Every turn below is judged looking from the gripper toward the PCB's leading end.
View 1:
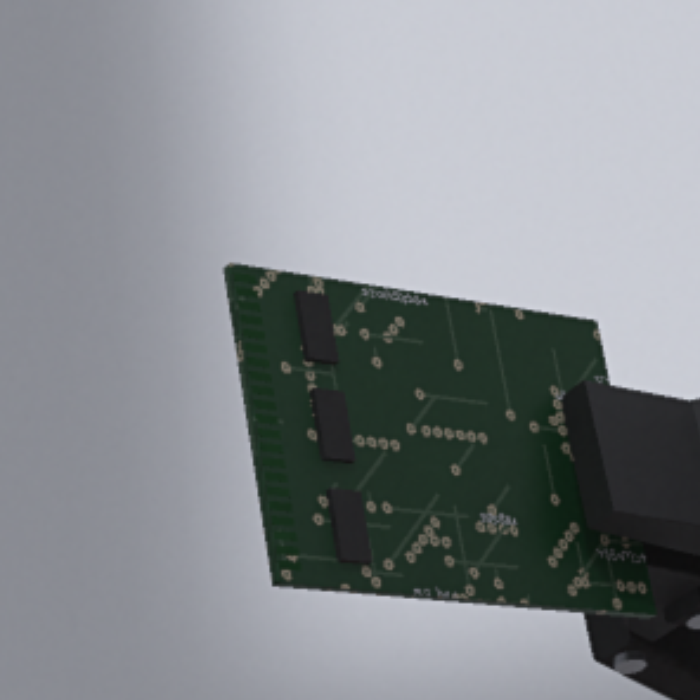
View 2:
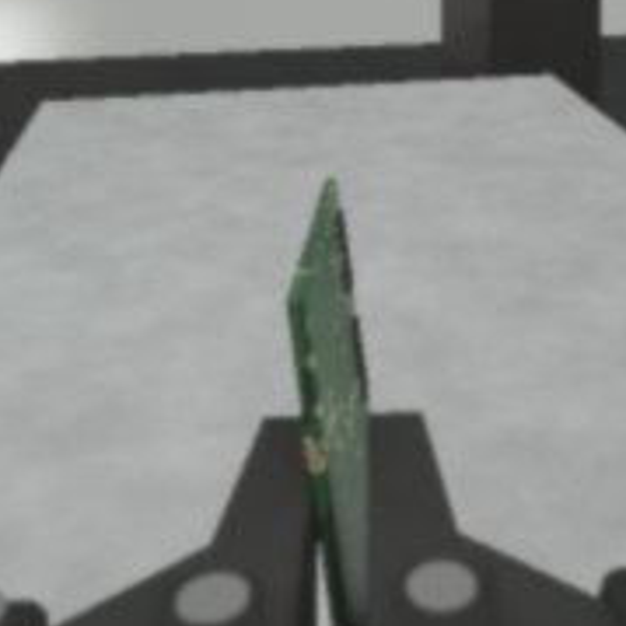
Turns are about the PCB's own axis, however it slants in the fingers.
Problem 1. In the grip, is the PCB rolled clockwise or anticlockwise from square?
Anticlockwise
